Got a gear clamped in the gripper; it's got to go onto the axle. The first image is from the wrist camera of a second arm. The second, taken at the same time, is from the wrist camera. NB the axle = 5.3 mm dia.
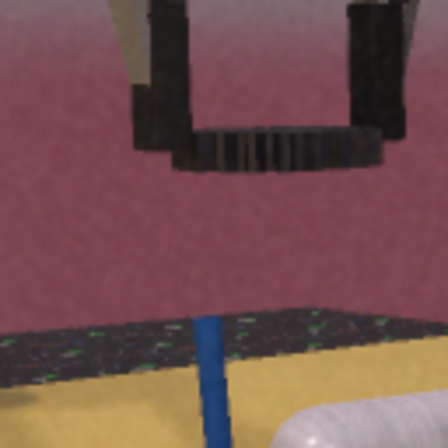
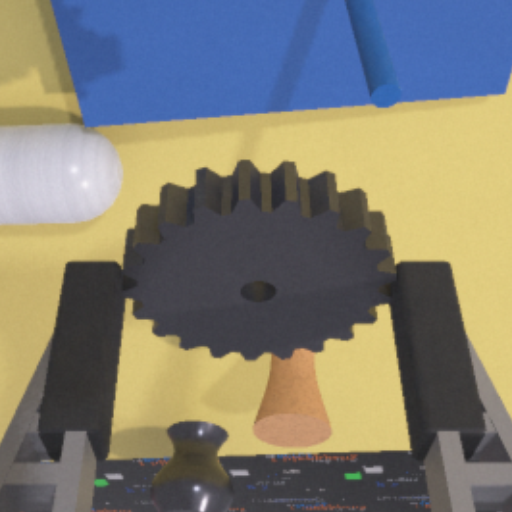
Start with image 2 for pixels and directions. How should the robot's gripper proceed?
Swing the gear's tail end 4 deg to the right, pivoting on its leading end. Move the gear 2.56 cm to the right and 0.36 cm toward the viewer. Then guide it straight on.
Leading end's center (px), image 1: (277, 166)
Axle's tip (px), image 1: (207, 319)
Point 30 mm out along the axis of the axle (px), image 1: (192, 161)
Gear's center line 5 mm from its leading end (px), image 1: (277, 141)
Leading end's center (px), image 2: (257, 254)
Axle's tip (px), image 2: (386, 96)
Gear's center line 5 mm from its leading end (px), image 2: (258, 279)
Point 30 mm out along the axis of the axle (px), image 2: (423, 228)
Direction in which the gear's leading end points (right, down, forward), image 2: [0.00, -0.79, 0.61]
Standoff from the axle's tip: 2.59 cm
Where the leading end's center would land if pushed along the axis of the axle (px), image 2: (245, 141)
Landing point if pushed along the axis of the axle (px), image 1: (288, 294)
